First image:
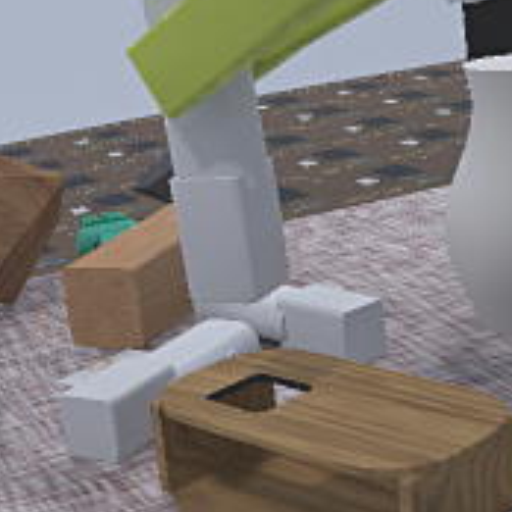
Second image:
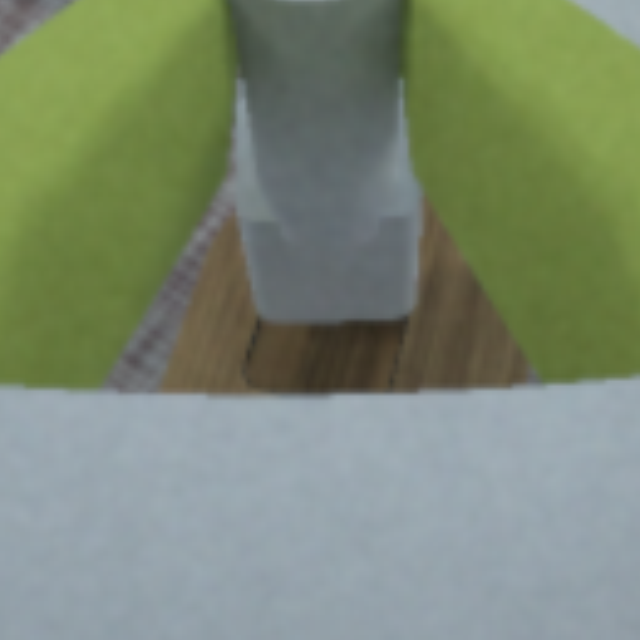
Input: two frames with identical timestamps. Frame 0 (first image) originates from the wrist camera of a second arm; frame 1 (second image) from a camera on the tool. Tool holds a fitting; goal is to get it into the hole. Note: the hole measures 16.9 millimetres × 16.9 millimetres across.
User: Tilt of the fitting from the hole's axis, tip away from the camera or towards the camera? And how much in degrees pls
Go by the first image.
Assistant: away, 1°
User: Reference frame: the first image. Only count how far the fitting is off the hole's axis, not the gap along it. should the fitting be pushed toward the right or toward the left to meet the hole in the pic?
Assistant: toward the right
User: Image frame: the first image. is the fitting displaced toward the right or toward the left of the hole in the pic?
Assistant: toward the left
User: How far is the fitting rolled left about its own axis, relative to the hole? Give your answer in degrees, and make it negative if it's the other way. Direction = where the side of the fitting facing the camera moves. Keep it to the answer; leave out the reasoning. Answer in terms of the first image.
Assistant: -15
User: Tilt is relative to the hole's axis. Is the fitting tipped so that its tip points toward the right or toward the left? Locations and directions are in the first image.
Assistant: Its tip points toward the right.
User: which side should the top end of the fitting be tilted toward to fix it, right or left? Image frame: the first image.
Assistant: right
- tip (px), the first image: (241, 290)
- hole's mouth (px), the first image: (259, 392)
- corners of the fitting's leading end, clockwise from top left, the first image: (189, 301), (228, 276), (292, 278), (255, 304)
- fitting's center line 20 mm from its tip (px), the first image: (225, 197)
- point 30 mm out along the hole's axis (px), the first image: (244, 255)
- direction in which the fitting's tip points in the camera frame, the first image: [0.19, 0.93, 0.30]
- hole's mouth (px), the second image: (328, 336)
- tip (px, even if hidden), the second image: (335, 254)
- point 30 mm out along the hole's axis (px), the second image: (329, 243)
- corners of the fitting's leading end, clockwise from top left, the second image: (262, 192), (406, 187), (412, 317), (259, 322)
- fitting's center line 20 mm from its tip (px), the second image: (329, 169)
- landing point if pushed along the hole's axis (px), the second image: (333, 321)
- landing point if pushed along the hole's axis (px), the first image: (252, 390)
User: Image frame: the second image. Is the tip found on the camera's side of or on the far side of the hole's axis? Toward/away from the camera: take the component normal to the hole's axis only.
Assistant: far side
